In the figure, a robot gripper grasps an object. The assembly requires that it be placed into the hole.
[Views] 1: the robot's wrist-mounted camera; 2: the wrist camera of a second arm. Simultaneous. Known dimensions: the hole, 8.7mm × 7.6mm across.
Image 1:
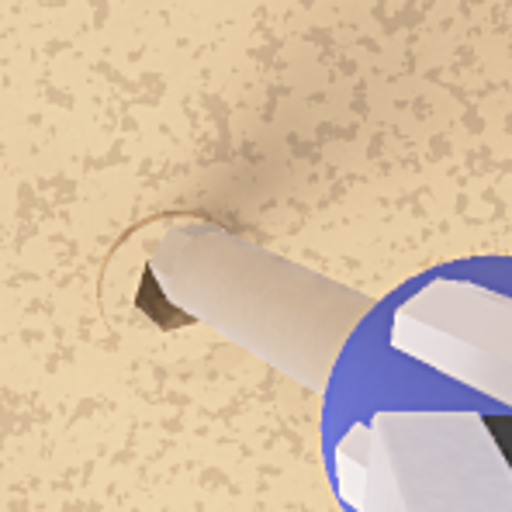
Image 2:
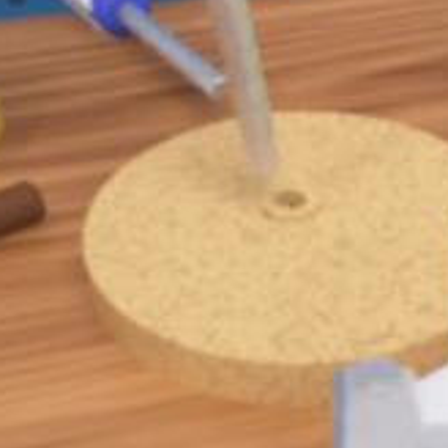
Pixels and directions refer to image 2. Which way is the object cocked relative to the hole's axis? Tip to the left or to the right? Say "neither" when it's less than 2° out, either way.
right

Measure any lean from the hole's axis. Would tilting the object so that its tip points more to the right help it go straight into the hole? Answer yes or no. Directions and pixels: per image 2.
no

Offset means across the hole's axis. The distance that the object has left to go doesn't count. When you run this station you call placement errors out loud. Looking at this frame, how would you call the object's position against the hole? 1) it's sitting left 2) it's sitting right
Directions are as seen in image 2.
1

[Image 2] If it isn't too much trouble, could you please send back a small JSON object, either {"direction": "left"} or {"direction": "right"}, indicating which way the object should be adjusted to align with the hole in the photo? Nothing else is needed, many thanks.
{"direction": "right"}

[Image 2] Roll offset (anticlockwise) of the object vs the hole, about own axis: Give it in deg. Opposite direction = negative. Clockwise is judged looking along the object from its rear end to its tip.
-16

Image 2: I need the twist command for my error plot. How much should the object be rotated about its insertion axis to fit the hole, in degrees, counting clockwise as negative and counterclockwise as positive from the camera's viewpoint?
16°

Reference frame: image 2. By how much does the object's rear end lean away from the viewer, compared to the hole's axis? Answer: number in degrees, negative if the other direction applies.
2

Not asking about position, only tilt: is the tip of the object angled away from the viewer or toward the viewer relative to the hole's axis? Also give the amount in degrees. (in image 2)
toward, 2°
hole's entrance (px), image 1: (177, 290)
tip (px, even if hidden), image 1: (189, 262)
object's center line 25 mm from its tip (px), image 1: (260, 300)
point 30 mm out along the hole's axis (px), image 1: (248, 395)
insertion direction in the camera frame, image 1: [-0.05, -0.36, 0.93]
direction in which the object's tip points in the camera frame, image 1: [-0.07, -0.20, 0.98]
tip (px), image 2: (266, 170)
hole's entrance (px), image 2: (290, 199)
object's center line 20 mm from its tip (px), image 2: (249, 95)
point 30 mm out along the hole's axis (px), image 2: (287, 88)
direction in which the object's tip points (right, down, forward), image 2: [0.19, 0.81, 0.55]
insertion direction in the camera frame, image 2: [0.03, 0.81, 0.58]
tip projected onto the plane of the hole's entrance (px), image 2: (267, 200)
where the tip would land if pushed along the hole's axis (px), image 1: (171, 236)

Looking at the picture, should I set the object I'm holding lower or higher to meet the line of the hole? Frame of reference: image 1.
lower
